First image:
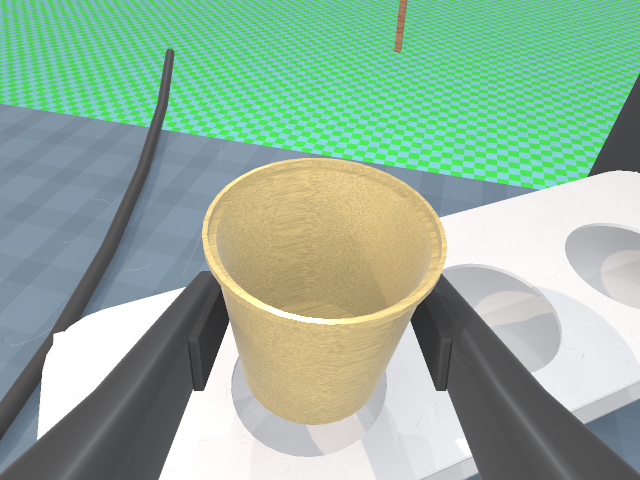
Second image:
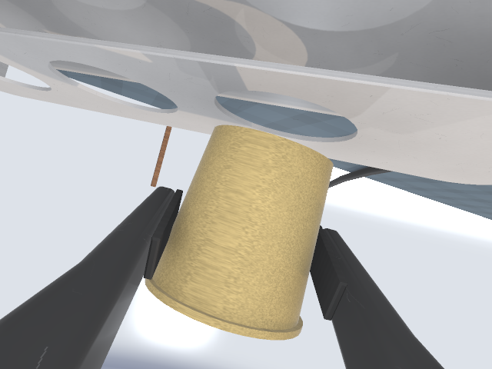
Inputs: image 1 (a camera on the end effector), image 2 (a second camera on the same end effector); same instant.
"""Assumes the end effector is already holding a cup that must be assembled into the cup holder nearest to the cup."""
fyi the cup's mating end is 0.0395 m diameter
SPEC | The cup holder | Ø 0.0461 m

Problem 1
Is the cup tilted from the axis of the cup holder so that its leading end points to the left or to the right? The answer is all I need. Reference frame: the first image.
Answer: Left

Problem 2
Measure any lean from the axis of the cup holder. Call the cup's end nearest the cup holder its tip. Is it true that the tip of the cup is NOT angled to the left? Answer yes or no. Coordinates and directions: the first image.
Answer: no

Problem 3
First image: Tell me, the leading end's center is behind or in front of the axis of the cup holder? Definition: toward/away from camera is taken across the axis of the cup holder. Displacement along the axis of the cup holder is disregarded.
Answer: Behind

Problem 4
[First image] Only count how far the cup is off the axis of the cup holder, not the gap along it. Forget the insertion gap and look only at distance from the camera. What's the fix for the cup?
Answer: Move it toward the camera.

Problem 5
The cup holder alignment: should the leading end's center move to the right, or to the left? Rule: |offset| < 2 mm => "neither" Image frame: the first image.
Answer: neither

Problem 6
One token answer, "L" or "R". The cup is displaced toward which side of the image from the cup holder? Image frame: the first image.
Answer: R
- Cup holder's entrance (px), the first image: (309, 376)
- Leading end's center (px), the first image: (312, 356)
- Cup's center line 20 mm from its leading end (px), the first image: (317, 313)
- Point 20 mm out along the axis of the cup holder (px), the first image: (307, 337)
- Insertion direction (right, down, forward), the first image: [0.00, 0.73, 0.69]
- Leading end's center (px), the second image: (272, 148)
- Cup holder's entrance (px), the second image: (283, 120)
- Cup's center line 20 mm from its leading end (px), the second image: (253, 208)
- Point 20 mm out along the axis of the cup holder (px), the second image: (268, 180)
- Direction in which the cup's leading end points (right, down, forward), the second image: [0.31, -0.95, 0.06]
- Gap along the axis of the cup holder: 9.8 mm
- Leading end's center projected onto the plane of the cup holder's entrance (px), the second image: (279, 119)
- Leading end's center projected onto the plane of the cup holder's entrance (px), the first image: (313, 373)

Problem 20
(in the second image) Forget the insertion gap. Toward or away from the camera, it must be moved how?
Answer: Toward the camera

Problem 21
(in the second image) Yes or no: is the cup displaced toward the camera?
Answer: No
